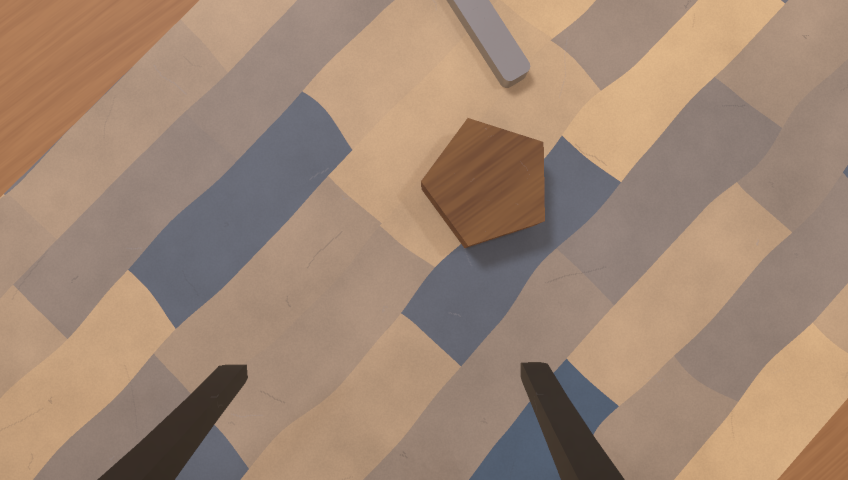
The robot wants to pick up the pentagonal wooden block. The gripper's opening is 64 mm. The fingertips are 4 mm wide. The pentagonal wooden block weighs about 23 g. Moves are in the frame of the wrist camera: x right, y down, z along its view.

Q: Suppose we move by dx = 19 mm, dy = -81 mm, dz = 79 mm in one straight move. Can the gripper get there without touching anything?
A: Yes

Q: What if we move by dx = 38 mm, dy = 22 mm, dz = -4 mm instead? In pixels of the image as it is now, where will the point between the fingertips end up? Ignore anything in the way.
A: (550, 471)

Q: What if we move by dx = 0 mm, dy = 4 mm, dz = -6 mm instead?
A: (381, 393)
